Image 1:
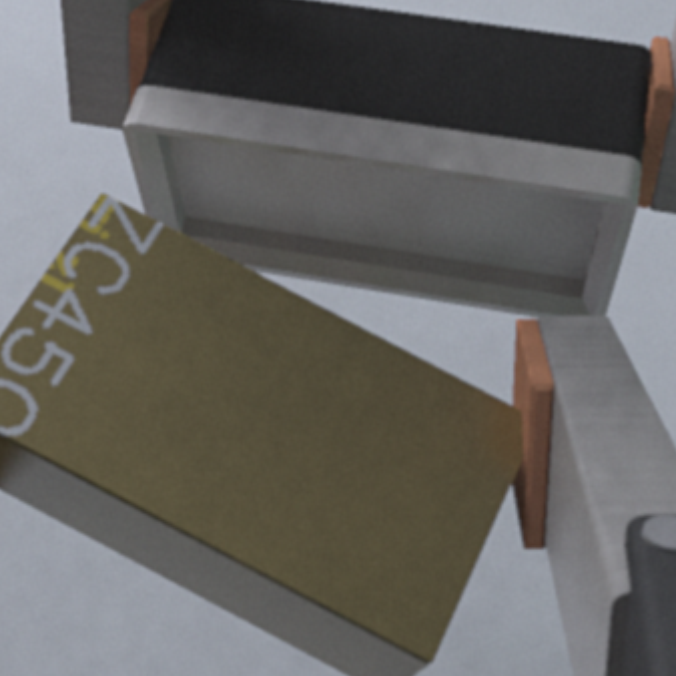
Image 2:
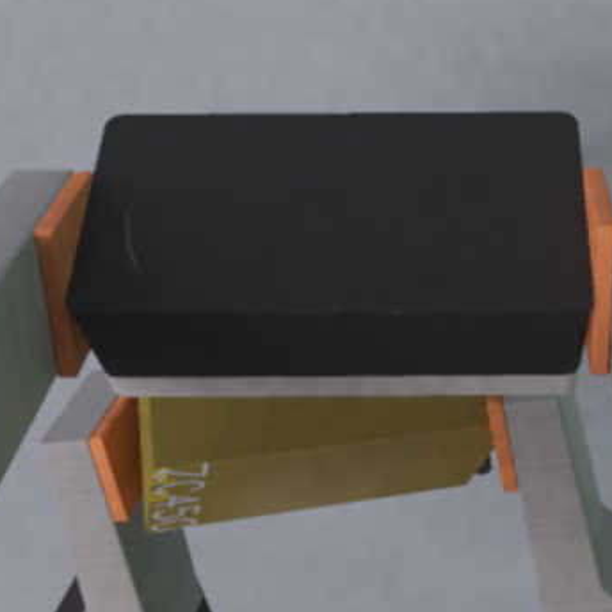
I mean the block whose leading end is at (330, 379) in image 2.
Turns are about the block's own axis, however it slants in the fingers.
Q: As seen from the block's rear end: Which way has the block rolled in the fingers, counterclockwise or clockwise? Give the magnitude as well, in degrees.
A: Clockwise, 12°

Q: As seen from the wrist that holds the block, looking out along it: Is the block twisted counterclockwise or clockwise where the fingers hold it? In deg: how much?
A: Clockwise, 12°
